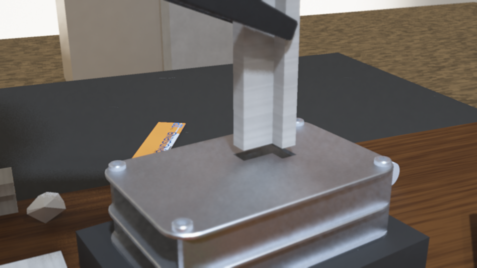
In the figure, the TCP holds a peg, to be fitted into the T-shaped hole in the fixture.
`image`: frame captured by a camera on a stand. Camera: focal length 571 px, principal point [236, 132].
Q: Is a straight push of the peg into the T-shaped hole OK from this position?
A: Yes. It's lined up and straight, so guide it straight in.
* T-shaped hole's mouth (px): [260, 151]
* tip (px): [259, 142]
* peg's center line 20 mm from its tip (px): [260, 91]
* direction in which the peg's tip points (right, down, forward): [0.00, 0.93, 0.36]
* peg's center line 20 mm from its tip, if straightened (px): [260, 91]
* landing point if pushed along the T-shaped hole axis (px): [259, 151]
